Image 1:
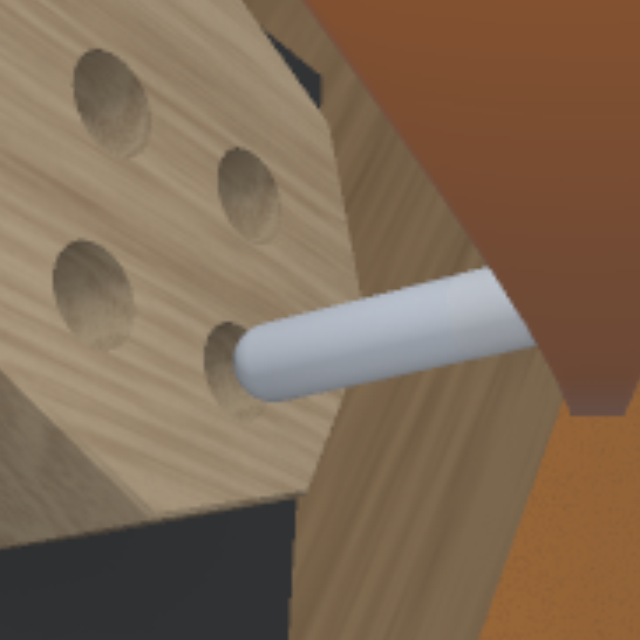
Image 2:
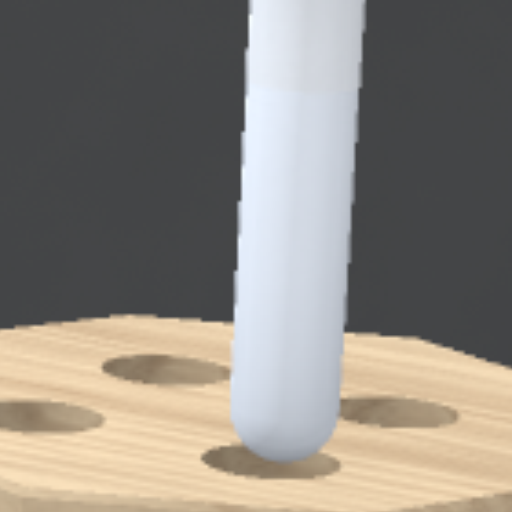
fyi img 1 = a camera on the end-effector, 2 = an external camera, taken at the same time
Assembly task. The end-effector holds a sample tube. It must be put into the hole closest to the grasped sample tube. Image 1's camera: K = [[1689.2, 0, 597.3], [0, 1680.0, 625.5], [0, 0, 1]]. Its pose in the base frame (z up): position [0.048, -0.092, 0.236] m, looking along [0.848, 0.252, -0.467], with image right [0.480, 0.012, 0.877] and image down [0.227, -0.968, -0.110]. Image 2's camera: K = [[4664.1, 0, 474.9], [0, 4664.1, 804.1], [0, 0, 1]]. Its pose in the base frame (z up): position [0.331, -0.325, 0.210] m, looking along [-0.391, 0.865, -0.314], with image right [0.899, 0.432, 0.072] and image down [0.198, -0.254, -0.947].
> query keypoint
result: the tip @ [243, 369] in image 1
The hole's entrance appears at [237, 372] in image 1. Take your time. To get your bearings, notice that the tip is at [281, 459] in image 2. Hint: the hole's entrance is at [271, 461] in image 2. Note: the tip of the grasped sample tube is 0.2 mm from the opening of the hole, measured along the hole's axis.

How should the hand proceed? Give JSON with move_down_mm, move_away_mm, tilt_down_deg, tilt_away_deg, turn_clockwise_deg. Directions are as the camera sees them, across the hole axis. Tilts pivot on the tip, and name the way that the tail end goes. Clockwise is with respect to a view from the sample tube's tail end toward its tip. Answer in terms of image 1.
{"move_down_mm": 0.1, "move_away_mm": -0.8, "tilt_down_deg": 0, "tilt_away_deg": 0, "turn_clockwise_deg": 0}
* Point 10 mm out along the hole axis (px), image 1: [313, 354]
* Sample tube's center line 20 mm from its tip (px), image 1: [398, 333]
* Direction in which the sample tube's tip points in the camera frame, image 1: [-0.88, 0.11, 0.47]
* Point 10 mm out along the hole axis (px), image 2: [279, 331]
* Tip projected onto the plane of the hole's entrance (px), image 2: [281, 461]
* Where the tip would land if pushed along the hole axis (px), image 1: [242, 370]
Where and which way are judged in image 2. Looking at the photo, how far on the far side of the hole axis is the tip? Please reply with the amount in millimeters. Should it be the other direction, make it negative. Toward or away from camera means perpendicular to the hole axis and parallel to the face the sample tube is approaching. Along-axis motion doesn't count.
0
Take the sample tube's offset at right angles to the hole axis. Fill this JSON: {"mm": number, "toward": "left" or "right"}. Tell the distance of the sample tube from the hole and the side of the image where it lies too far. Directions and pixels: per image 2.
{"mm": 1, "toward": "right"}
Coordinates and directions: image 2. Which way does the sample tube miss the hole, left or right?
right
